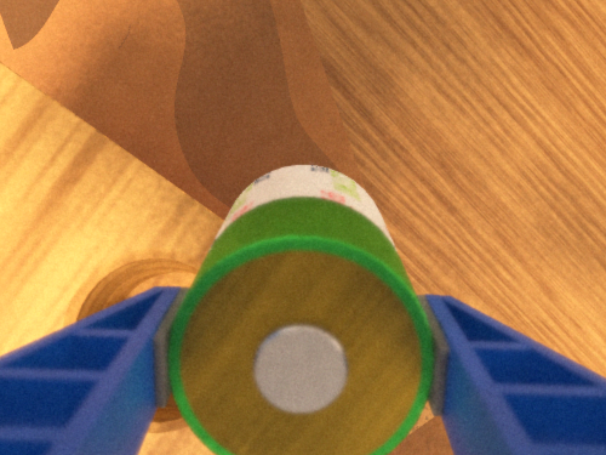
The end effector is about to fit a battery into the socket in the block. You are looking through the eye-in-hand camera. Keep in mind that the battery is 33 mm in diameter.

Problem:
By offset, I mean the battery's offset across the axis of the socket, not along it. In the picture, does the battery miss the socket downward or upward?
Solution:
It misses upward in the picture.
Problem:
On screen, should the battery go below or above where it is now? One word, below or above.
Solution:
below
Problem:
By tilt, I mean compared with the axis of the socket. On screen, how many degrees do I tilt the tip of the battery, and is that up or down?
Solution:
21°, down
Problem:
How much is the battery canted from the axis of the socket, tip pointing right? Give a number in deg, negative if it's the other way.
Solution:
2
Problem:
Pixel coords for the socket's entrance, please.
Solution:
[154, 339]
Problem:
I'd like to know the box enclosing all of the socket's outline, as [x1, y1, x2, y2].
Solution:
[70, 257, 237, 423]
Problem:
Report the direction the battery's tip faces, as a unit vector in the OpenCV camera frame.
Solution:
[0.01, -0.29, 0.96]
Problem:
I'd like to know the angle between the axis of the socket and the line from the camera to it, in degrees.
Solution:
10°
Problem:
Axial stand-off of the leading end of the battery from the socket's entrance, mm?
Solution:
Can't tell exactly when looking along the axis: roughly 7 to 25 mm. A side view would help.
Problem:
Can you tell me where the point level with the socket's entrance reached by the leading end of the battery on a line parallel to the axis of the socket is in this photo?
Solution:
[302, 253]
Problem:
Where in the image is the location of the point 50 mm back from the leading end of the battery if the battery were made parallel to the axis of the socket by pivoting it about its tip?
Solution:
[315, 202]
